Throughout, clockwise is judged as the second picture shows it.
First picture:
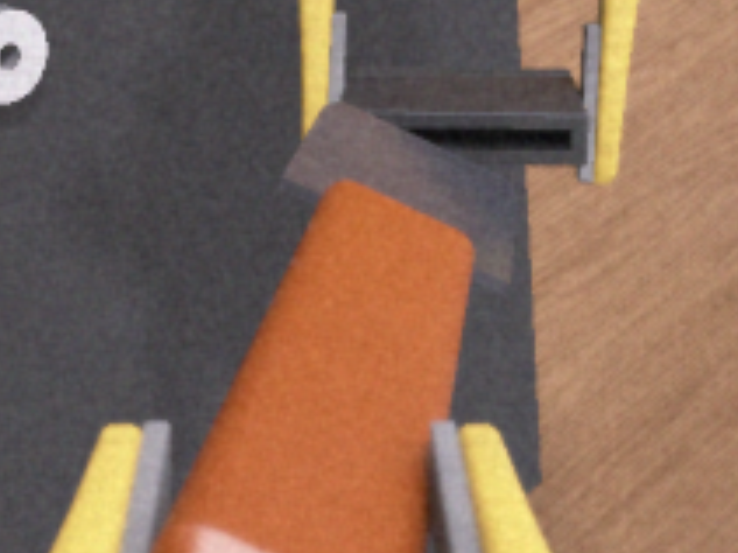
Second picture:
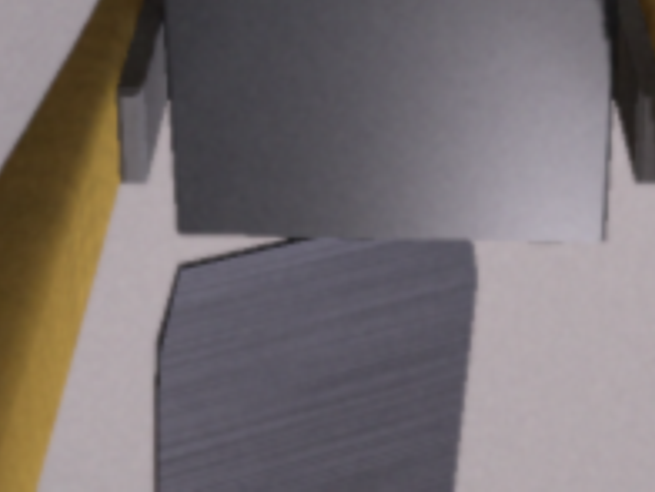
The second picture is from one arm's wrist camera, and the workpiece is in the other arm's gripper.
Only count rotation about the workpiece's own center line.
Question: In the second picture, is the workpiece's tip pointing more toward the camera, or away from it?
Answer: toward

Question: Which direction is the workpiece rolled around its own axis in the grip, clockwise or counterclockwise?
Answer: counterclockwise

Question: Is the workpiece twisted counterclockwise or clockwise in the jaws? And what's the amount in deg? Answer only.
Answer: 24 degrees counterclockwise
